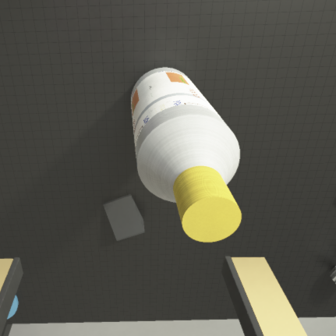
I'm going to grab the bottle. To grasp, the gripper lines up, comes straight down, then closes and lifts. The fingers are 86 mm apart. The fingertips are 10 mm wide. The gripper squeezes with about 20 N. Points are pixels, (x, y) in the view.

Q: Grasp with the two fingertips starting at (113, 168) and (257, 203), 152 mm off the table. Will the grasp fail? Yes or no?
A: No
